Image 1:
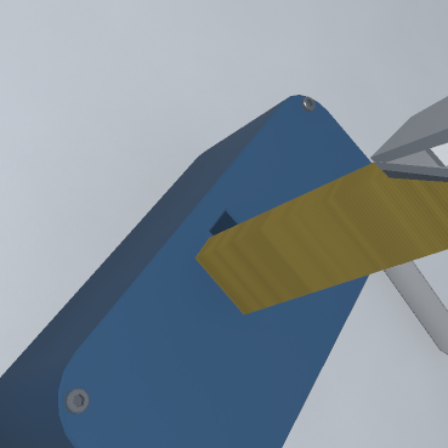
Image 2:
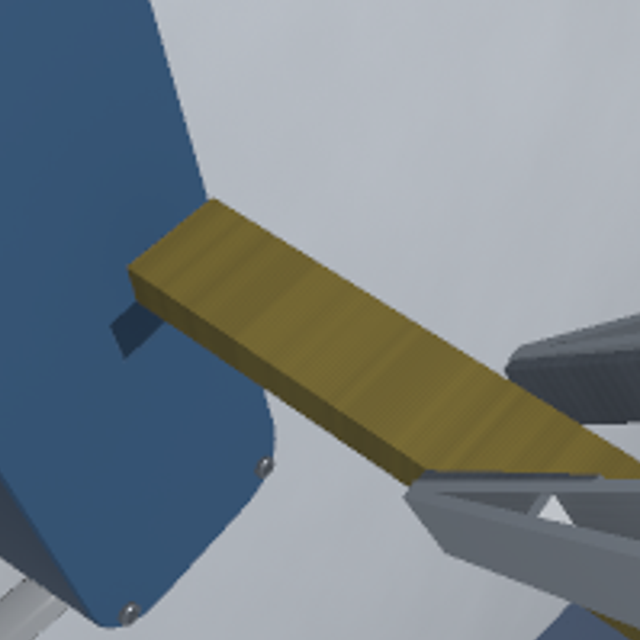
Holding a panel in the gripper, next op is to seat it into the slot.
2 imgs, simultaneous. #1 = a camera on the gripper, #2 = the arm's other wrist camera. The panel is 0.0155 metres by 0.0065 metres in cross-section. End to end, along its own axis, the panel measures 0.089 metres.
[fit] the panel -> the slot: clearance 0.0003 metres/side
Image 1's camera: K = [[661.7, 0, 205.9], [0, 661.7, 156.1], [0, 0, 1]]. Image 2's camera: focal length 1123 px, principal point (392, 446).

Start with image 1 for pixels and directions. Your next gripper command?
Tilt the panel's tail end 7.6° towards the camera, pivoting on its tip. Move the panel 4 mm up in the image and 12 mm away from the camera. Then slide it straight in.
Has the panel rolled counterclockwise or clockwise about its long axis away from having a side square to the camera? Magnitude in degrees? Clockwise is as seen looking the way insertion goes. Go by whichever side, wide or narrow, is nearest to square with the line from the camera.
counterclockwise, 27.4°
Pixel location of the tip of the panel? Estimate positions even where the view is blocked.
(225, 276)
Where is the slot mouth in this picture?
(243, 247)
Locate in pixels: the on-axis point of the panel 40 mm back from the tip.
(390, 212)
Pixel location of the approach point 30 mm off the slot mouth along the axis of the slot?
(338, 207)
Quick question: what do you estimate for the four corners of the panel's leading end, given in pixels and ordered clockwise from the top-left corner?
(208, 237), (255, 292), (243, 315), (194, 258)
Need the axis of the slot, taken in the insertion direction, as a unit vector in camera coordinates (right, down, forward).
[-0.55, 0.35, 0.75]
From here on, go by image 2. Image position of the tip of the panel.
(173, 248)
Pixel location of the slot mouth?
(159, 307)
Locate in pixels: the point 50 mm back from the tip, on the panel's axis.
(486, 451)
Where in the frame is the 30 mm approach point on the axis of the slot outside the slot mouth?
(327, 392)
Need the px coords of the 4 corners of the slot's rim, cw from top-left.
(111, 326), (191, 253), (203, 289), (127, 361)
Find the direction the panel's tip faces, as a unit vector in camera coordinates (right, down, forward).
[-0.78, -0.53, 0.34]
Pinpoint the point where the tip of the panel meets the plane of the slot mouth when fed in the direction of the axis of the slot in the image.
(142, 233)
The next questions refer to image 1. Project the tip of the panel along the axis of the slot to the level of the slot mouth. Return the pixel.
(209, 282)
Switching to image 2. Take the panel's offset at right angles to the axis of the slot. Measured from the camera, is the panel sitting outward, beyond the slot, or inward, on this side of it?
Inward
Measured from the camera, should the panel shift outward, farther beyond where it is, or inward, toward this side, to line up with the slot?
Outward
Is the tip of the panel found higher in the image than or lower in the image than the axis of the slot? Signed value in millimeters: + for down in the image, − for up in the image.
-8
